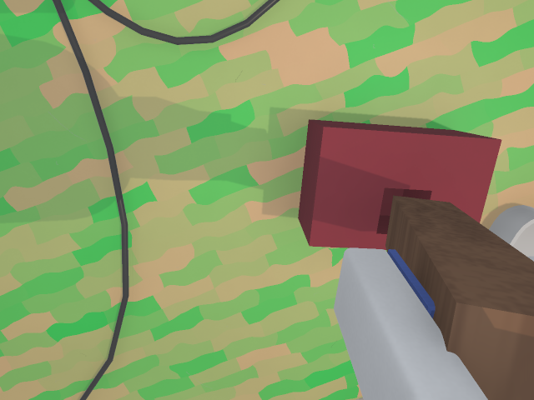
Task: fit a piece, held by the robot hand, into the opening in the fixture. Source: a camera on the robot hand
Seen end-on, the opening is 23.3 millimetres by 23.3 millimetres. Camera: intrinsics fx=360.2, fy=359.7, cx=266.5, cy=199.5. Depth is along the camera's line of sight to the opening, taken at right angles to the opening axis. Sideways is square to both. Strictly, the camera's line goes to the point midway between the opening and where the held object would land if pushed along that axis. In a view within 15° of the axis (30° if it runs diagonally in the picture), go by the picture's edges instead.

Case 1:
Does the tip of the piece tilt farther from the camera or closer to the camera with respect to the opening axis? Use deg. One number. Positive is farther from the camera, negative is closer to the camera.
+18

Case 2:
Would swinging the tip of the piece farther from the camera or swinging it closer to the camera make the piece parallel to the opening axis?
Closer

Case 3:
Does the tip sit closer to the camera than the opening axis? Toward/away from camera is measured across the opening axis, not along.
Yes

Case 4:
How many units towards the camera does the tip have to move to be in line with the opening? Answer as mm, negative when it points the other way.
-1.4
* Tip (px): (416,224)
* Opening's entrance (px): (403,212)
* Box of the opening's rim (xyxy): [376, 187, 432, 235]
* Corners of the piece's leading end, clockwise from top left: (393,195), (449,202), (440,253), (385,245)
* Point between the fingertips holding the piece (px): (445,284)
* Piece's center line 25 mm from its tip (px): (426,239)
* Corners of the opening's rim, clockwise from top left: (384,187), (432,190), (422,235), (376,233)
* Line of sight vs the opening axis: 31°
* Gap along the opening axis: 16.8 mm
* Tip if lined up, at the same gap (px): (419,225)
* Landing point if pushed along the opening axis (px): (400,211)
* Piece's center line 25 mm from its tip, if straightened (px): (447,248)
